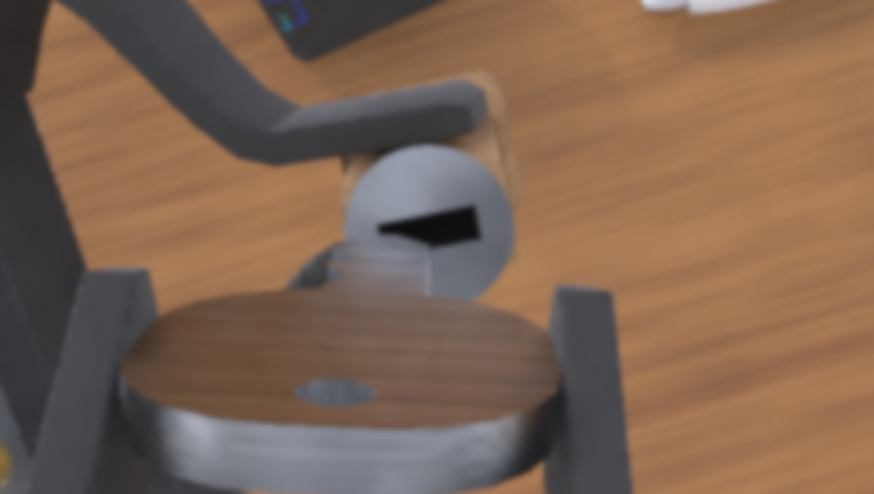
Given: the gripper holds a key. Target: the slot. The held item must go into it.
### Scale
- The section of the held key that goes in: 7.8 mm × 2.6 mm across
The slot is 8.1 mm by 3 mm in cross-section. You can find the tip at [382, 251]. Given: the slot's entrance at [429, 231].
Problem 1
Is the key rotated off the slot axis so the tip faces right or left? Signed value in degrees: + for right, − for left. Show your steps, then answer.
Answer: Tip at [382, 251]
30 mm back along its center line: [348, 377]
If it were straight, that would be at [360, 401]
The difference has a component of 13.9 px left
At about 17.67 px/mm, that's 13.9 / 17.67 = 0.8 mm
Its rear end leans asin(0.8 / 30) = 2° that way, so its tip points right
Final answer: 2
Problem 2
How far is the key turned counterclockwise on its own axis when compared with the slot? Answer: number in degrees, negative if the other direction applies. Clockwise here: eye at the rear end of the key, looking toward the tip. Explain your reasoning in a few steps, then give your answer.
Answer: Across its tip, its midline runs from [367, 250] to [397, 251]
Matched to the slot, that would run from [368, 253] to [396, 248]
So it's rolled about 14° clockwise
Final answer: -14
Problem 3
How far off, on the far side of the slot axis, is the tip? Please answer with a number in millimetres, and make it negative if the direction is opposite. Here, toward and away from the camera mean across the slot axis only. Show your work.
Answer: Tip at [382, 251], slot at [429, 231]
Gap along the axis ≈ 2.2 mm
Pushed straight in, it lands at [383, 243]
Its miss has a component of 16.3 px farther from the camera
Scale that way ≈ 12.06 px/mm
Offset = 16.3 / 12.06 = 1.4 mm
Final answer: 1.4
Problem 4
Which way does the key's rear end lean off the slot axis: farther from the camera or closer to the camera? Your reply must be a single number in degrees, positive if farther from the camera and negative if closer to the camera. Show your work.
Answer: If it were straight, the key would be seen about 17° from end-on
It's seen about 14° from end-on
Its rear end leans 17 - 14 = 3° closer to the camera, so its tip points farther from the camera
Final answer: -3
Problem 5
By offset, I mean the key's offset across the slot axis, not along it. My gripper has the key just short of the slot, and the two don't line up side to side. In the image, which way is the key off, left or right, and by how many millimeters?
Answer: Left, 3.6 mm
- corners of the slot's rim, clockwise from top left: [376, 223], [475, 203], [482, 239], [384, 258]
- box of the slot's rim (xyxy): [376, 203, 482, 258]
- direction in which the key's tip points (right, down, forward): [0.00, -0.40, 0.92]
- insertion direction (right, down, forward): [-0.02, -0.44, 0.90]
